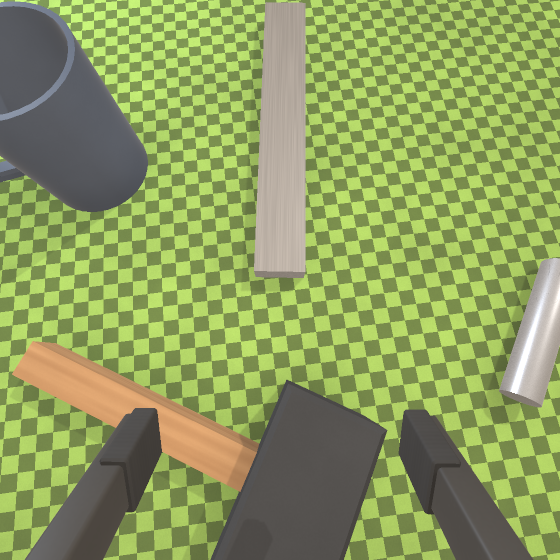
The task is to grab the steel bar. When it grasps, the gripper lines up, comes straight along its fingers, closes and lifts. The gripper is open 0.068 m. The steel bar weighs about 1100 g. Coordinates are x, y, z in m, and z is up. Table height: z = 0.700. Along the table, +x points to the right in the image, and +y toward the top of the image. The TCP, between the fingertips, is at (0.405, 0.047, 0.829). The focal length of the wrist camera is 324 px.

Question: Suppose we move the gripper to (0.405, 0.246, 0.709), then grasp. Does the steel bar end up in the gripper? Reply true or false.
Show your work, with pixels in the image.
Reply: Open fingertips: (236, 128) and (322, 128)
Their height above the table: 0.009 m
Way in: clear.
The fingers overlap it by 0.011 m from their tips.
Width at the pads: 0.035 m
Once gripped, the pads press on it head-on.
Weight: about 1100 g
Center of mass: (282, 128)
The pads can hold that.
Answer: true

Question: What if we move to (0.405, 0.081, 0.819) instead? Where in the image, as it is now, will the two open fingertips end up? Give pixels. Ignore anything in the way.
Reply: (180, 317) and (380, 318)

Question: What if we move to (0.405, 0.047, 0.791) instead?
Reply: (194, 411) and (366, 412)

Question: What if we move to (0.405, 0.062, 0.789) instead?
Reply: (197, 374) and (363, 374)

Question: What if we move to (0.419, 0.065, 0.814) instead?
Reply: (221, 366) and (421, 367)
